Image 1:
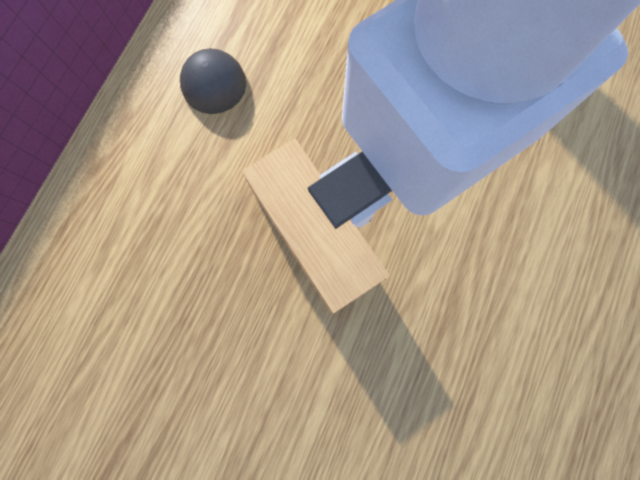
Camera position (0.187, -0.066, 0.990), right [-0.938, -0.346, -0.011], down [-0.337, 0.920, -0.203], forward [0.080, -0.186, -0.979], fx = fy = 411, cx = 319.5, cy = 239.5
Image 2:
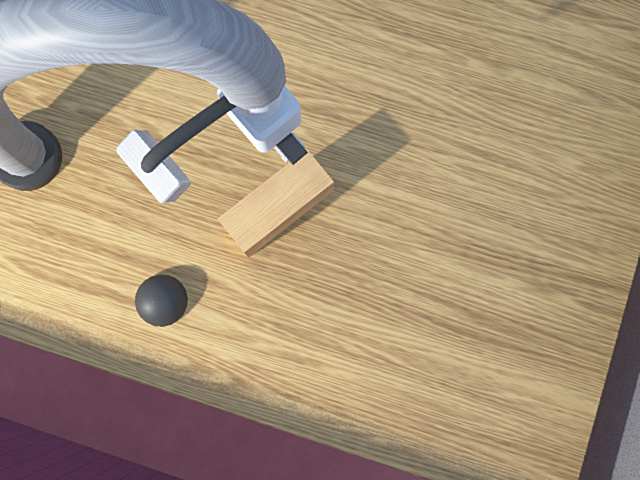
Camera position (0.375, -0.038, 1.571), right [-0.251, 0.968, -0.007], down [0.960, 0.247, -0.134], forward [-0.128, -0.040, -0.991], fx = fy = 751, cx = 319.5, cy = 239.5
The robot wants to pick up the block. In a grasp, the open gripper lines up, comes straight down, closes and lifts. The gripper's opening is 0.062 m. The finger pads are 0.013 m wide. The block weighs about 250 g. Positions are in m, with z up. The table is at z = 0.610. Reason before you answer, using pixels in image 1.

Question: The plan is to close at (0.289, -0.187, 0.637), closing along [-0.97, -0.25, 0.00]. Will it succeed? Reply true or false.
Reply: Open fingertips: (232, 156) and (299, 162)
Their height above the table: 0.027 m
Way in: a finger hits the block at (298, 143).
Answer: false
